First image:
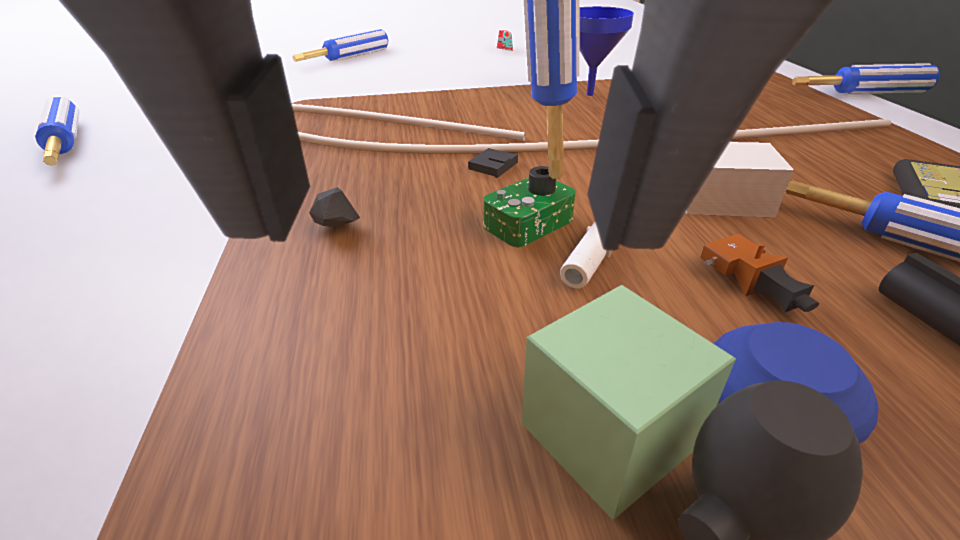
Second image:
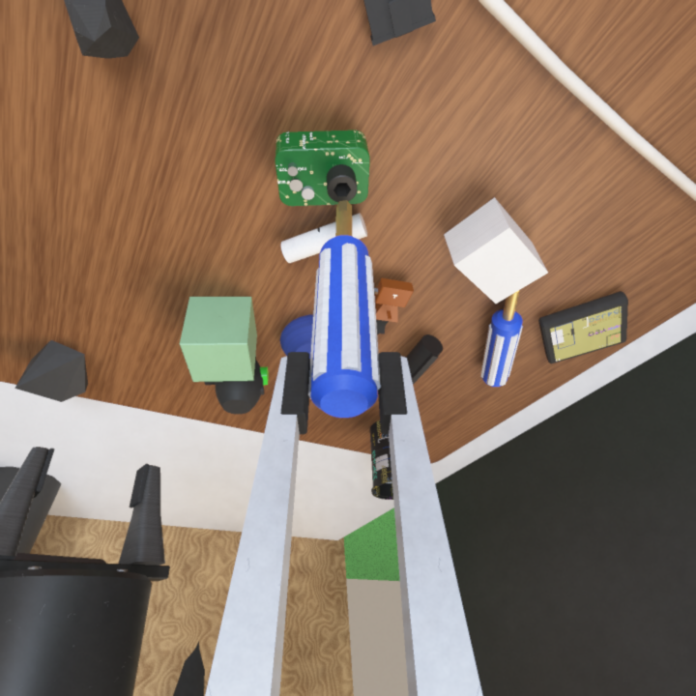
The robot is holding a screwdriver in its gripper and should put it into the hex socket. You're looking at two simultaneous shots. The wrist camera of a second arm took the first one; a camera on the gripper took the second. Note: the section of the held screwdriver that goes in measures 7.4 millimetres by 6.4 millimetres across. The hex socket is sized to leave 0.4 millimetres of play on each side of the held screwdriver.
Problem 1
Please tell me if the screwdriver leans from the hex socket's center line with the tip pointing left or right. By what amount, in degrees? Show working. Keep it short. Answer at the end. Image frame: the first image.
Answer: Tip at [556, 176]
50 mm back along its center line: [553, 71]
If it were straight, that would be at [565, 70]
The difference has a component of 11.9 px left
At about 2.33 px/mm, that's 11.9 / 2.33 = 5.1 mm
Its back end leans asin(5.1 / 50) = 6° that way, so its tip points right
Final answer: right, 6 deg
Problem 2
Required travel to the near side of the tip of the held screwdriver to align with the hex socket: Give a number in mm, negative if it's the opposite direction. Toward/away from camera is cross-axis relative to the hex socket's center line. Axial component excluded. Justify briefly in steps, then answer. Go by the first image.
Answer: The first image: tip at [556, 176], hex socket at [542, 171]
The second image: tip at [344, 206], hex socket at [342, 189]
Let g be the gap along the axis, d the offset away from the first image's camera, and s the offset to the right in the first image
s ≈ 6.8 mm
In the first image it looks -1.9 mm out along the axis: 0.9 g + 0.43 d - 0.01 s = -1.9
In the second image it looks 0.0 mm across the axis (right is positive): 0.8 d + 0.6 s = 0.0
Solving: g = 0.4 mm, d = -5.1 mm
Final answer: -5.1
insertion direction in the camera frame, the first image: [0.02, 0.80, 0.60]
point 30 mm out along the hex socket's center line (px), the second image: [346, 230]
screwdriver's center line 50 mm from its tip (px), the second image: [344, 271]
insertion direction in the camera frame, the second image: [-0.07, -0.77, 0.63]
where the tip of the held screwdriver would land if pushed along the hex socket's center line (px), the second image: [344, 205]
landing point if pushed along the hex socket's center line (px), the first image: [556, 176]
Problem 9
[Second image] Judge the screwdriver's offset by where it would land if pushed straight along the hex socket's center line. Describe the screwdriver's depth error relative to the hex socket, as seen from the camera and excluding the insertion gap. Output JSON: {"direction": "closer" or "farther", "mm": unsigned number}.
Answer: {"direction": "farther", "mm": 8.5}
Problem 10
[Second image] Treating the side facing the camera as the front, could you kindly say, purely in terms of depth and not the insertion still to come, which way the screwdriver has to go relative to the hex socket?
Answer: Toward the front
